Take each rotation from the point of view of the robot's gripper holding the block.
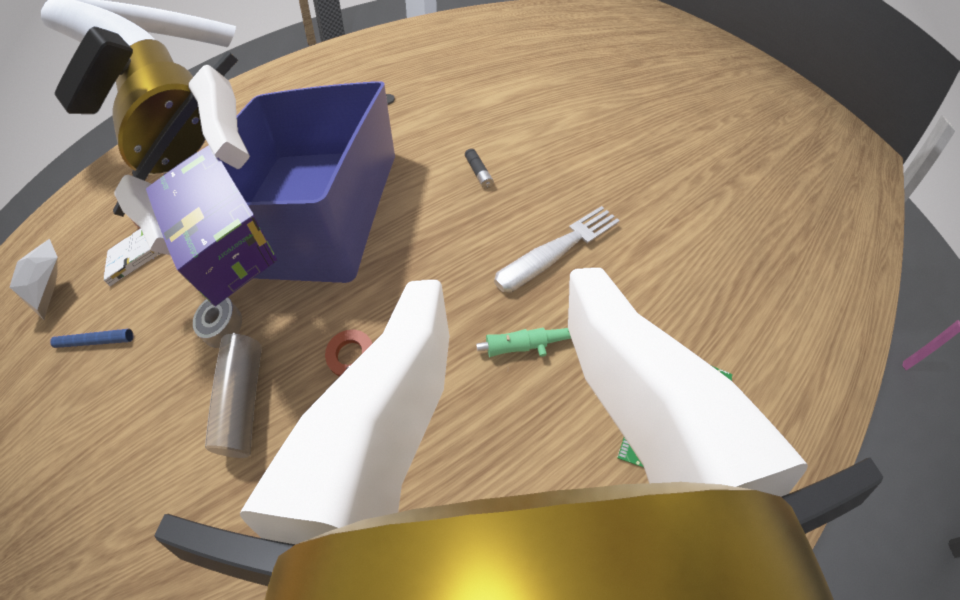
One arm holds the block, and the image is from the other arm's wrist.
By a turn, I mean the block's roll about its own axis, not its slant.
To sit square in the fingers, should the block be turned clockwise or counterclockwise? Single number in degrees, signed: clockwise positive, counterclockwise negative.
26.6
